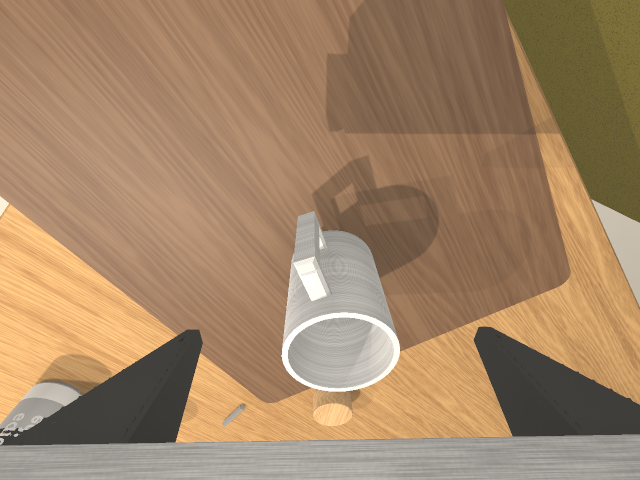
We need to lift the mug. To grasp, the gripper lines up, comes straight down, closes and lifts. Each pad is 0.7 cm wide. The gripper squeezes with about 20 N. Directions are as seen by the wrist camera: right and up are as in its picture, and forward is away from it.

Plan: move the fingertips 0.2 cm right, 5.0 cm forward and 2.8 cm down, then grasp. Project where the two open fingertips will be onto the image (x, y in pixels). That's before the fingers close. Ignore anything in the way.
[240, 358] and [433, 356]

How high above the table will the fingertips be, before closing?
9.6 cm

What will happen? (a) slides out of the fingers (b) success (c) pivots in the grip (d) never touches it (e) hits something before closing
d

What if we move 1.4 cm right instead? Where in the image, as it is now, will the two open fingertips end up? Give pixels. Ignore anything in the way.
[238, 336] and [512, 333]

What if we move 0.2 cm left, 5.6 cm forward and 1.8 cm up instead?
[236, 273] and [421, 272]

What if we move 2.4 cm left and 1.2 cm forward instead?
[155, 327] and [406, 324]

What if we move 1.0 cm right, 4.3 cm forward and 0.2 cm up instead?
[252, 307] and [453, 305]

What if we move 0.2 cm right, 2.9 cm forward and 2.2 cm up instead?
[228, 270] and [448, 269]

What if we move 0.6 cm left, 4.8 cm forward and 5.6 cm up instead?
[225, 203] and [420, 203]

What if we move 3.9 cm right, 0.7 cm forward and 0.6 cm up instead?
[305, 317] and [563, 314]
